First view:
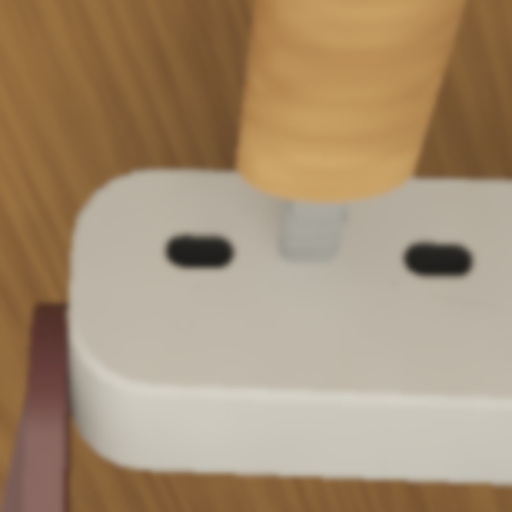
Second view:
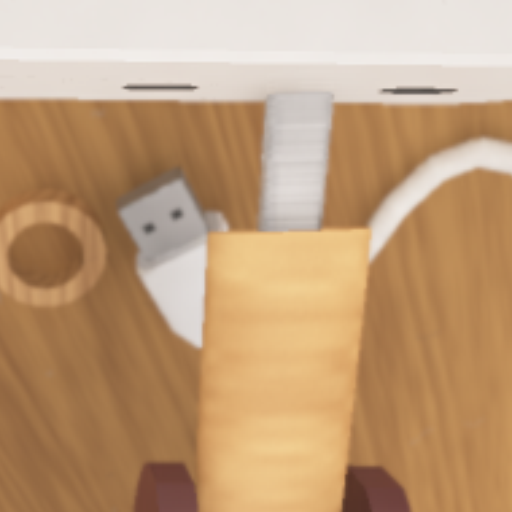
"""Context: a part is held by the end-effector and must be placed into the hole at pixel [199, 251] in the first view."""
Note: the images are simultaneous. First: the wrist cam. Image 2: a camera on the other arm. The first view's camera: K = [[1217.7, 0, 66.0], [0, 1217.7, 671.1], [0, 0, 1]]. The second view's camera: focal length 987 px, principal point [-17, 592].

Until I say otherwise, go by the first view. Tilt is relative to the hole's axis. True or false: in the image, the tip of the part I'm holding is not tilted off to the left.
True
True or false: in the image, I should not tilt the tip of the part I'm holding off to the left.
False
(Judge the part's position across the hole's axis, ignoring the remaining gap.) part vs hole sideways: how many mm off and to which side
11 mm, right
